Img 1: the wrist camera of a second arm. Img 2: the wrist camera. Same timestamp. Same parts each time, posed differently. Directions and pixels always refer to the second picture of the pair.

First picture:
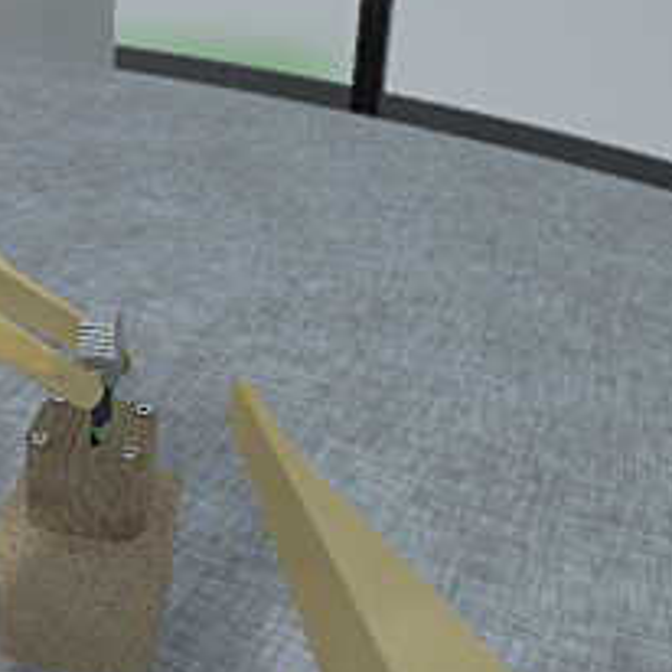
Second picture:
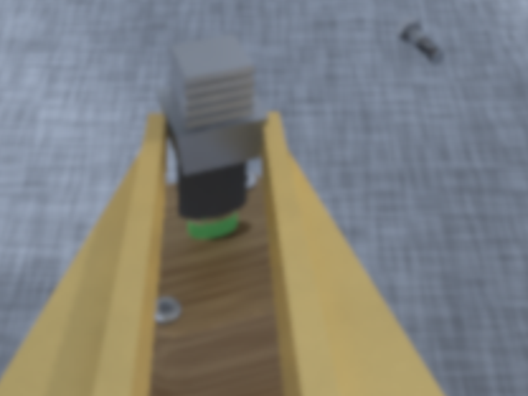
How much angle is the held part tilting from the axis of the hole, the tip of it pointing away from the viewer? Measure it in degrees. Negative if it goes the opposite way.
+1

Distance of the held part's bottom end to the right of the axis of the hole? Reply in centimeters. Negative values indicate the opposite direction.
-0.30

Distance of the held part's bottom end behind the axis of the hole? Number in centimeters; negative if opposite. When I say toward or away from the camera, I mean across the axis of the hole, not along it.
+0.02

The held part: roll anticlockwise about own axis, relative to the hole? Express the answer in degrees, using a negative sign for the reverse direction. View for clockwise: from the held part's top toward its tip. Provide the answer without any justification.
+1

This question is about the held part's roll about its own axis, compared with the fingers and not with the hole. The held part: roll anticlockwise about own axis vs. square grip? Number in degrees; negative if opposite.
+17

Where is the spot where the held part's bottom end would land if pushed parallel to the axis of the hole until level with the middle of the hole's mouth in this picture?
(213, 230)

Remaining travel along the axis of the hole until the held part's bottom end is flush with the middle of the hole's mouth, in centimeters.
0.03 cm

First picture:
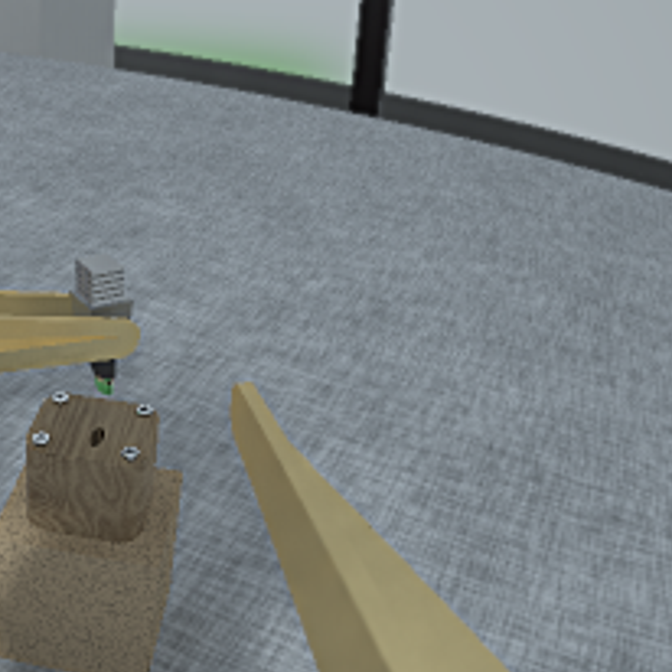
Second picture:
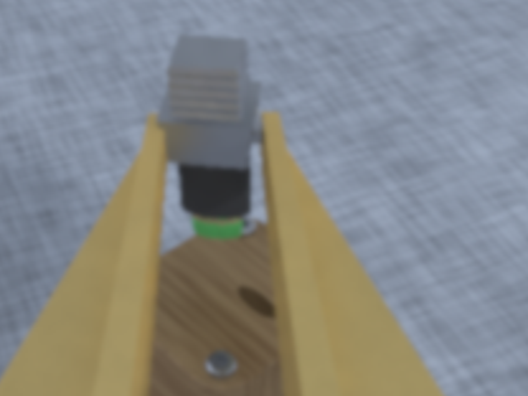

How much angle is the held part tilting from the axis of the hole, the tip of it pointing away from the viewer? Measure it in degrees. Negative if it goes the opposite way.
+1

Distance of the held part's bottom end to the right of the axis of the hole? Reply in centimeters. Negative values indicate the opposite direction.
-0.91

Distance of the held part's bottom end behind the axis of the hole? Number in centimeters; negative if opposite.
+0.74

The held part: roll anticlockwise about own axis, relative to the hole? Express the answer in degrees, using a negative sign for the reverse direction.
+38

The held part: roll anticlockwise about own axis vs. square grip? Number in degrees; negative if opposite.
-10

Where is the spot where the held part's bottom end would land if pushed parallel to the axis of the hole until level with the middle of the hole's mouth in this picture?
(214, 270)

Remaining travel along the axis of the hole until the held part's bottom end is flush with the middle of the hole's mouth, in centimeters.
1.06 cm

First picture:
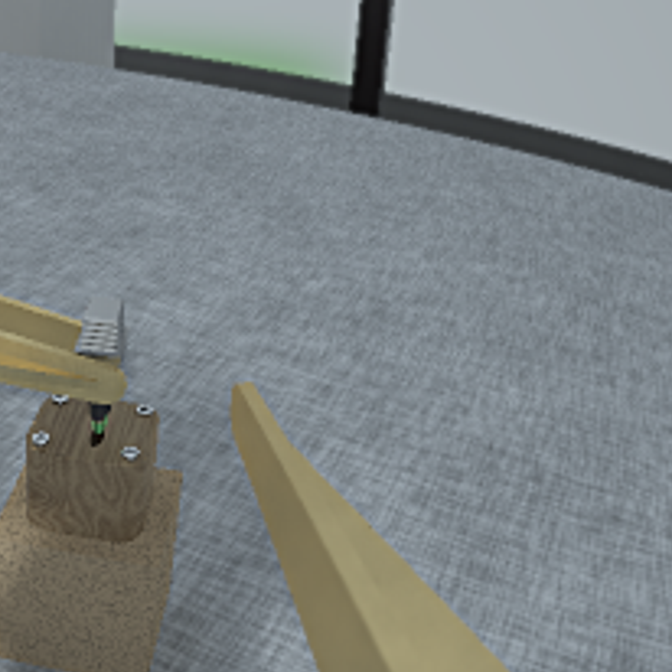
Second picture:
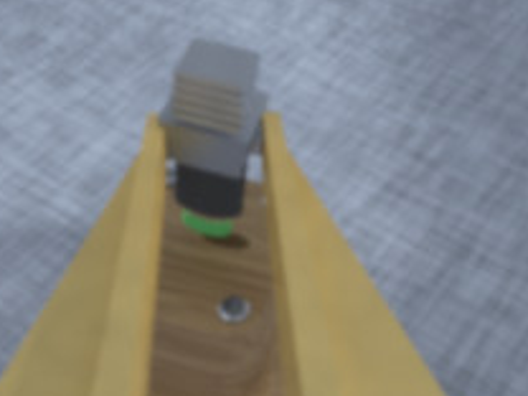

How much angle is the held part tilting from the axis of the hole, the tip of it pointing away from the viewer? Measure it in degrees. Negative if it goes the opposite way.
+1

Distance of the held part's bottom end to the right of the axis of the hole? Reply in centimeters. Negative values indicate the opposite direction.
-0.38

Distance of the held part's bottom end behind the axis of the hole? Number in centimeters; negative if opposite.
+0.15

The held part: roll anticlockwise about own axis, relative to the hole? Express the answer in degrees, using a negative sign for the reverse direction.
+1

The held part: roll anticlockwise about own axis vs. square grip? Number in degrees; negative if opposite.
-18

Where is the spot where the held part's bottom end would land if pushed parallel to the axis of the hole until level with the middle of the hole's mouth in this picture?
(207, 233)

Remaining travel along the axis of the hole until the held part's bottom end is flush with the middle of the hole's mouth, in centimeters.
0.23 cm

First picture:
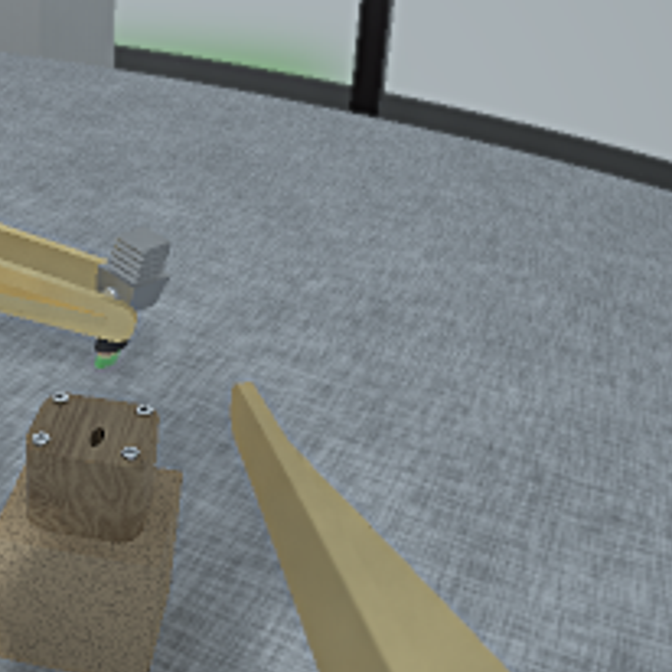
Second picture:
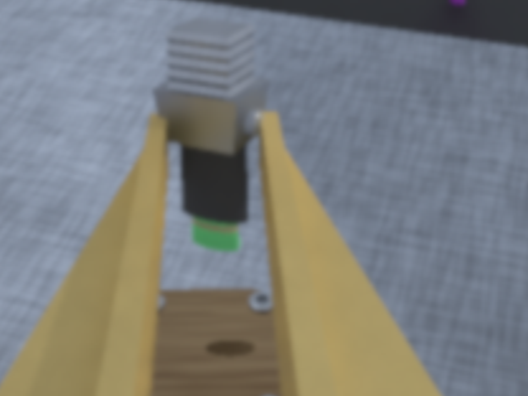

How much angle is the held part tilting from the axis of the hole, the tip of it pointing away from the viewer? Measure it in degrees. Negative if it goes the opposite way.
-13

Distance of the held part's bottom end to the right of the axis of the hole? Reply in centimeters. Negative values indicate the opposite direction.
-0.28

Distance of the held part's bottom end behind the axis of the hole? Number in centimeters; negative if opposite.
+0.13

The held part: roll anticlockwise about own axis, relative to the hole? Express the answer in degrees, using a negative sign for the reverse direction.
-28

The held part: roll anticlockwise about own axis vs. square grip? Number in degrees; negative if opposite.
-28

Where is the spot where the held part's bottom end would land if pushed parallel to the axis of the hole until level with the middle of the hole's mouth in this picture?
(216, 343)

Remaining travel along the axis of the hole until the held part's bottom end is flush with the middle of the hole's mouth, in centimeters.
2.61 cm

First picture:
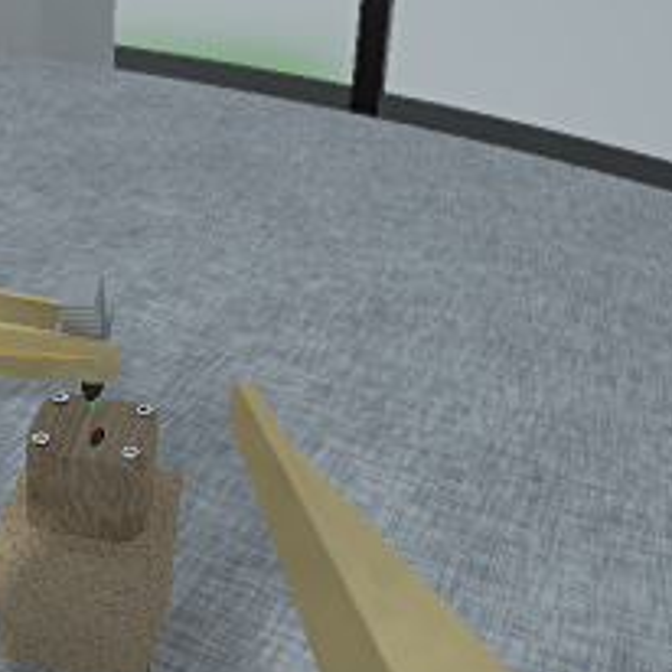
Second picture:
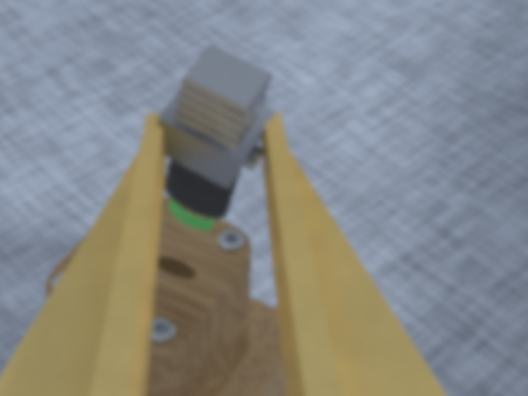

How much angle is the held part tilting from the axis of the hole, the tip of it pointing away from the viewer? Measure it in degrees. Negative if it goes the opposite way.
+11

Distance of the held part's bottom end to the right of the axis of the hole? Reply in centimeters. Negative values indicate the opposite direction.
+0.34

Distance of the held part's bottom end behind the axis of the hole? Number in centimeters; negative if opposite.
-0.23

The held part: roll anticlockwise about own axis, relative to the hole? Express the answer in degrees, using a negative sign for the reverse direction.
+4

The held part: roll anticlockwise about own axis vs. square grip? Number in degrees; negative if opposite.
-28

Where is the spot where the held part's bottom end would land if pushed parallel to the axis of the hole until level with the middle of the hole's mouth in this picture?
(191, 274)

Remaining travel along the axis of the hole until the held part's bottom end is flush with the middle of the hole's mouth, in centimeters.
1.69 cm
